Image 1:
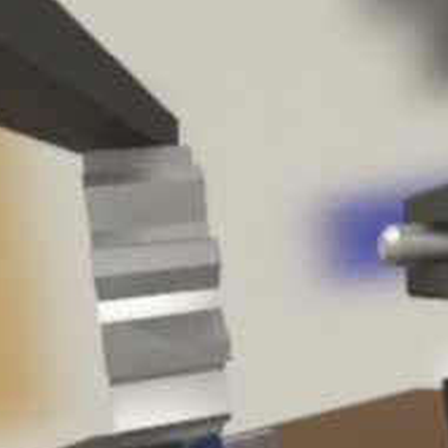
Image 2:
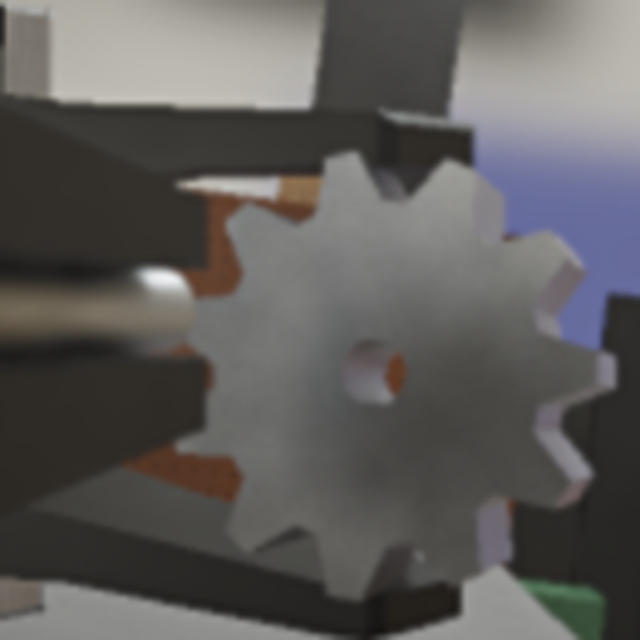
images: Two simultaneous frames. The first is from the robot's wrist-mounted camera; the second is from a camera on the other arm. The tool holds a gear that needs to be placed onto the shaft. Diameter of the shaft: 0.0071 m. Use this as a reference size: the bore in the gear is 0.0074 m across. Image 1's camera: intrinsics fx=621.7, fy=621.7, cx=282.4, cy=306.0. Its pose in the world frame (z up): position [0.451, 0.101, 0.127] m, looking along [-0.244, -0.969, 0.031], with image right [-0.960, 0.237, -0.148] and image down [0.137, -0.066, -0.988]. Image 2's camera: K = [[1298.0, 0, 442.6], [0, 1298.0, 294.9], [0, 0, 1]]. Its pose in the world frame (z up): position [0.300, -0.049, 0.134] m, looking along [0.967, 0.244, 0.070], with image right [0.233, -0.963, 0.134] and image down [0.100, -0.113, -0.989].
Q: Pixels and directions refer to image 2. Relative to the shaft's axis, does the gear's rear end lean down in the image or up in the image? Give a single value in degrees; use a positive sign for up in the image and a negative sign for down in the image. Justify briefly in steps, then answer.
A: Leading end at [373, 372]
10 mm back along its center line: [398, 375]
If it were straight, that would be at [398, 368]
The difference has a component of 6.3 px down in the image
At about 8.54 px/mm, that's 6.3 / 8.54 = 0.7 mm
Its rear end leans asin(0.7 / 10) = 4° that way, so its leading end points up in the image
Answer: -4

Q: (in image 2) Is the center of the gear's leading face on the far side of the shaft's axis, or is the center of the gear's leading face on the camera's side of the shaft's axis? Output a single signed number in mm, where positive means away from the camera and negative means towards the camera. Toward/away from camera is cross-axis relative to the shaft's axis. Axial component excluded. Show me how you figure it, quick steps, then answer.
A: Image 2: leading end at [373, 372], shaft at [166, 312]
Image 1: leading end at [204, 290], shaft at [383, 246]
Let g be the gap along the axis, d the offset away from image 2's camera, and s the offset downward in image 2
s ≈ 7.0 mm
In image 2 it looks 22.3 mm out along the axis: 0.44 g - 0.9 d + 0.06 s = 22.3
In image 1 it looks 31.1 mm out along the axis: 0.92 g - 0.39 d + 0.01 s = 31.1
Solving: g = 29.5 mm, d = -9.9 mm
Answer: -9.9
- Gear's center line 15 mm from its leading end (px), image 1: [116, 301]
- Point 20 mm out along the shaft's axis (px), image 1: [268, 249]
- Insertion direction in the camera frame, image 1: [0.97, -0.05, 0.24]
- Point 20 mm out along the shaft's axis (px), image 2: [252, 313]
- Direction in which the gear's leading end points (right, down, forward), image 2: [-0.24, -0.09, -0.97]
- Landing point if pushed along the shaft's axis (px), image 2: [273, 385]
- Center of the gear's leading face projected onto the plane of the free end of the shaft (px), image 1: [362, 283]
